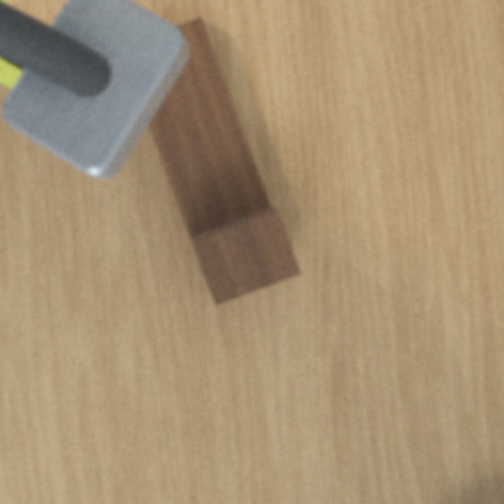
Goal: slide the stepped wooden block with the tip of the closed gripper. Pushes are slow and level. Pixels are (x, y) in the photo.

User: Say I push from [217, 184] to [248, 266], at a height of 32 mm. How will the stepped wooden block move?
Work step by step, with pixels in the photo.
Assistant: In the photo, it goes mostly down.
The center of mass is at [219, 192].
The push's line passes through the center of mass.
Pushing down, through the center of mass, slides it with almost no turn.
Answer: It slides along with almost no turn.
